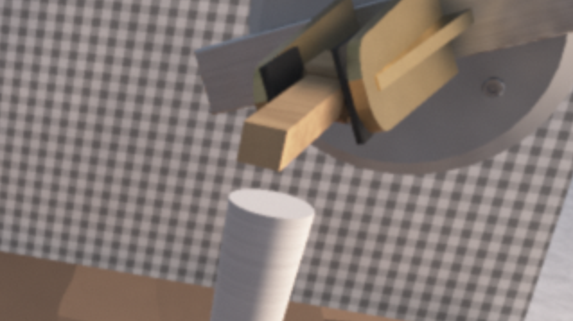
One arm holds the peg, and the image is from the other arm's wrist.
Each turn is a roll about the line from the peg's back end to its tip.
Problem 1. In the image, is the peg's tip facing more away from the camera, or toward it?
Toward
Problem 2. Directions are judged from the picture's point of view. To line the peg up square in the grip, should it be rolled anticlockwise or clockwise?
Anticlockwise
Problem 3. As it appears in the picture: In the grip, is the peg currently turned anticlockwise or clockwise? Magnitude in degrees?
Clockwise, 26 deg
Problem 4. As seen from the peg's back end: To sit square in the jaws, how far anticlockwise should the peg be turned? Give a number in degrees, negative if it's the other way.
-26
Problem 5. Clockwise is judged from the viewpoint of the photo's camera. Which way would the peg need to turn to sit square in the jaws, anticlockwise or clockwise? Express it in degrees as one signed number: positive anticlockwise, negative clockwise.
26
